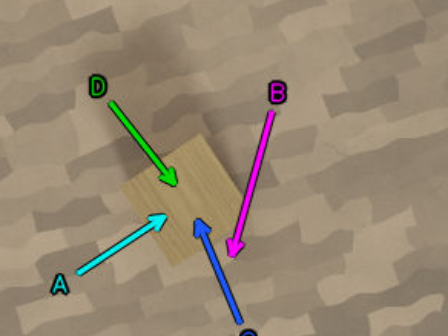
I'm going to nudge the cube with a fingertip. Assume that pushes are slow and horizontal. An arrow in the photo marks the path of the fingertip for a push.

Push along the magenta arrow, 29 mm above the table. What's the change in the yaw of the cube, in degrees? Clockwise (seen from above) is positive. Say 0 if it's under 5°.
35
